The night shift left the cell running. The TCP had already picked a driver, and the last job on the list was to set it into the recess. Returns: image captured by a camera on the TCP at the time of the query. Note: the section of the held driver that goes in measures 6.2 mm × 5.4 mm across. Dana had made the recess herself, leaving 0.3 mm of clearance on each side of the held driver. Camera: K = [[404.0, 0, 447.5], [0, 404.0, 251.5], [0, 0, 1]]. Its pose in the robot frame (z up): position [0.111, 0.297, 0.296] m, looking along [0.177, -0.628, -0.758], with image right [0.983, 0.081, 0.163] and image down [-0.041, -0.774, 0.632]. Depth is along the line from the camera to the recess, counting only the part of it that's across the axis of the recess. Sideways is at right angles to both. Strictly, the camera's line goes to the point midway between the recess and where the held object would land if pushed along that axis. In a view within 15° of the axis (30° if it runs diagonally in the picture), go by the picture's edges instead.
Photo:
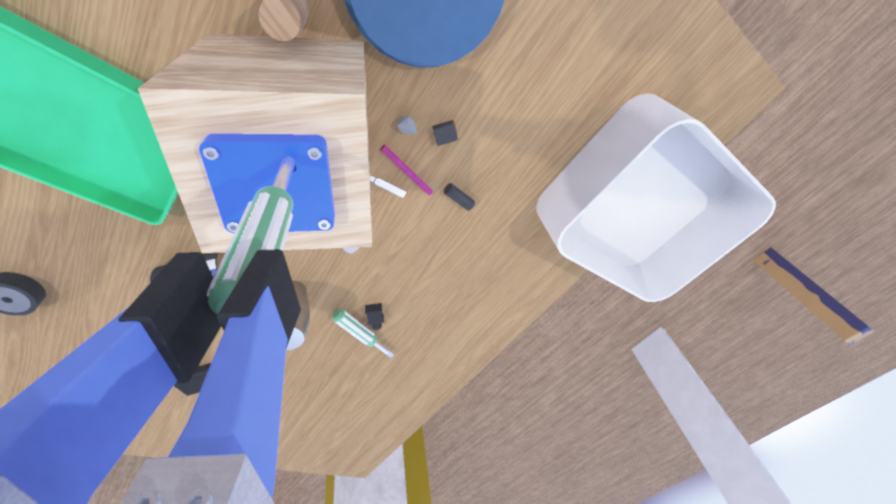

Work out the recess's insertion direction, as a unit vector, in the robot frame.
[0.00, 0.00, -1.00]
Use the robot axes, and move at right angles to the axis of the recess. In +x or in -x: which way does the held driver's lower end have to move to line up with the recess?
-x
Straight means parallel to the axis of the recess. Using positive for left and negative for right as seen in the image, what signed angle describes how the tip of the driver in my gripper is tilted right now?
-2°
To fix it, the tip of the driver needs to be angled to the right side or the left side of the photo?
It needs to be angled to the left side.
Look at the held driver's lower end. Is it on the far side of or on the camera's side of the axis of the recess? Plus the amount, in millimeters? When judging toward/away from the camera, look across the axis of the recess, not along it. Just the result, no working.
camera's side, 6 mm
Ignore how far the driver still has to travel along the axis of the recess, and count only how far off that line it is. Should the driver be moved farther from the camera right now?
Yes
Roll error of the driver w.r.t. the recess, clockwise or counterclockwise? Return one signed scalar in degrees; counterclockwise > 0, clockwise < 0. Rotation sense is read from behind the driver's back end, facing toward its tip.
1
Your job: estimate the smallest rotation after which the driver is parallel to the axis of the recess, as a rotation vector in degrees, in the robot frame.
[2, 1, 0]
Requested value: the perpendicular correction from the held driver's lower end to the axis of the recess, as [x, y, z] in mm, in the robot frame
[-0.9, -5.7, 0.0]
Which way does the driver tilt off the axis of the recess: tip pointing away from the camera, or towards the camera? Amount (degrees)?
away, 1°
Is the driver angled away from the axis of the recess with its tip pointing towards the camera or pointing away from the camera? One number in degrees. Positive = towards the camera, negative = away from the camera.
-1
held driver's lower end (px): (289, 161)
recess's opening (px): (290, 167)
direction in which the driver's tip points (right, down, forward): [-0.14, -0.61, 0.78]
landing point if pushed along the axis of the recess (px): (290, 157)
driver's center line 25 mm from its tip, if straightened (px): (281, 186)
